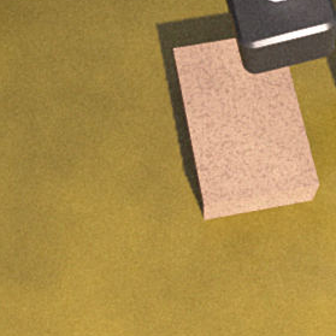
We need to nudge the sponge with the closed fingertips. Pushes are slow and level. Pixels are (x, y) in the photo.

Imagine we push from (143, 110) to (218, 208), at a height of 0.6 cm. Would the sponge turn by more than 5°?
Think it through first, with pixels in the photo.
In the photo, it goes mostly down.
The center of mass is at (242, 124). Projected to the push's height, it's at (241, 129).
The push's line passes left of the center of mass.
Pushing down, left of the center of mass, turns it counterclockwise.
Answer: Yes
